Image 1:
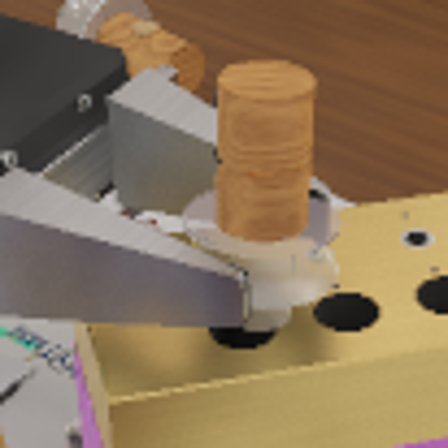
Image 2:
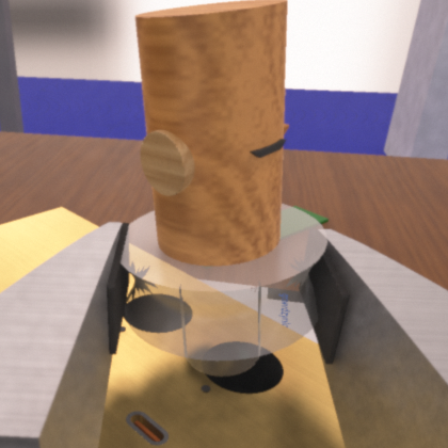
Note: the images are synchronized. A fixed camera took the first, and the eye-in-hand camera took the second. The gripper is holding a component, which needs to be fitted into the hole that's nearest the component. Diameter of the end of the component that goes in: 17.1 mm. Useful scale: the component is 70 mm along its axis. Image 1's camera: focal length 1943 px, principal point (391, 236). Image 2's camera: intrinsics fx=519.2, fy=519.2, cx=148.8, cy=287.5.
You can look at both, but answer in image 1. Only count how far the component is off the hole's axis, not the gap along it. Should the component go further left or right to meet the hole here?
left
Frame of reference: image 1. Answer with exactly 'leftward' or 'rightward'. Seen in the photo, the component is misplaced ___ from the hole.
rightward
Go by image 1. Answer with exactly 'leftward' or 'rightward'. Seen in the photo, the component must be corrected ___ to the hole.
leftward
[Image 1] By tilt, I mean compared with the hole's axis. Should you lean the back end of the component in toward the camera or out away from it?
toward
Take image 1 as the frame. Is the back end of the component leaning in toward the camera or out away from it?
away
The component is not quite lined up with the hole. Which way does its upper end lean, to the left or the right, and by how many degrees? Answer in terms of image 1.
To the right, 3.1°
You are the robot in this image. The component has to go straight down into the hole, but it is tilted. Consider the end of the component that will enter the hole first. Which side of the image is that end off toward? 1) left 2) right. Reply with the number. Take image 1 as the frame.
1
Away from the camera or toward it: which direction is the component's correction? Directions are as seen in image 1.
Toward the camera.
